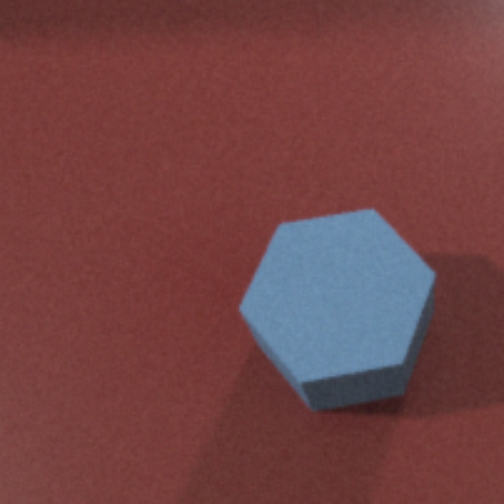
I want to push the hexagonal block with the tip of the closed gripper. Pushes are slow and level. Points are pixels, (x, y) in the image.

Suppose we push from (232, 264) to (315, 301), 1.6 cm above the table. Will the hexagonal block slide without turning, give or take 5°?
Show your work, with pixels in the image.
In the image, it goes mostly right.
The center of mass is at (342, 311).
The push's line passes through the center of mass.
Pushing right, through the center of mass, slides it with almost no turn.
Answer: Yes.
